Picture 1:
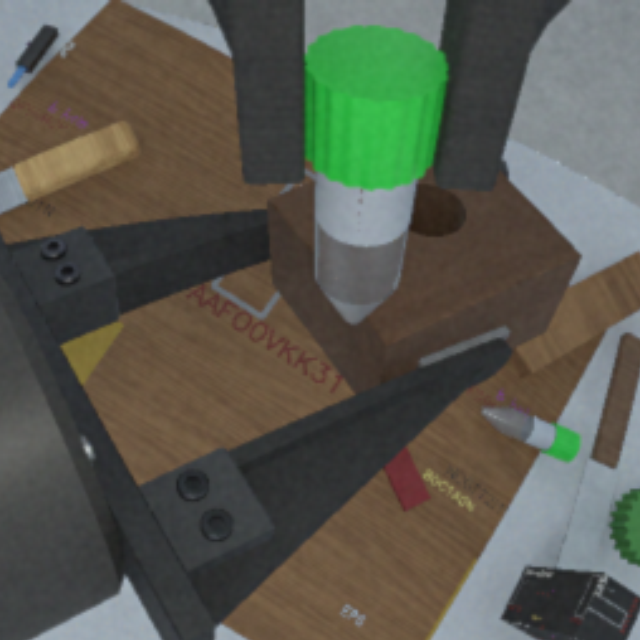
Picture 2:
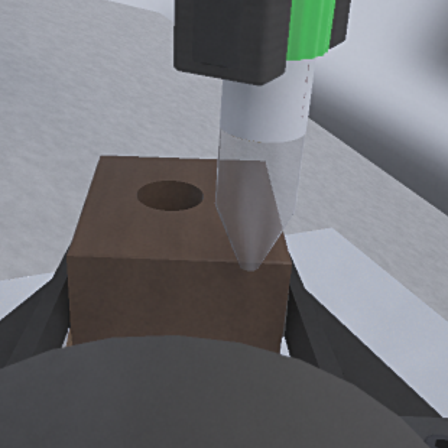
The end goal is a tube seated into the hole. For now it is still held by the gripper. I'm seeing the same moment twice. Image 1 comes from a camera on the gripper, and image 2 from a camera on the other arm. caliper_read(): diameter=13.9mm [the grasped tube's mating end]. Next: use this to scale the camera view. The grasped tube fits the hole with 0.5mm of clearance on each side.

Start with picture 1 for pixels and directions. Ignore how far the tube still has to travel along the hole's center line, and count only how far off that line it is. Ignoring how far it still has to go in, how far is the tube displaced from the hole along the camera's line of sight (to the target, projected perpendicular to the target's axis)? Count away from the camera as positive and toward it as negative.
-29.8 mm
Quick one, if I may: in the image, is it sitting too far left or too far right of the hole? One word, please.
left
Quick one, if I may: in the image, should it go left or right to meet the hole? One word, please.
right
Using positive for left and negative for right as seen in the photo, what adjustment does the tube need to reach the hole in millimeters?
-10.9 mm
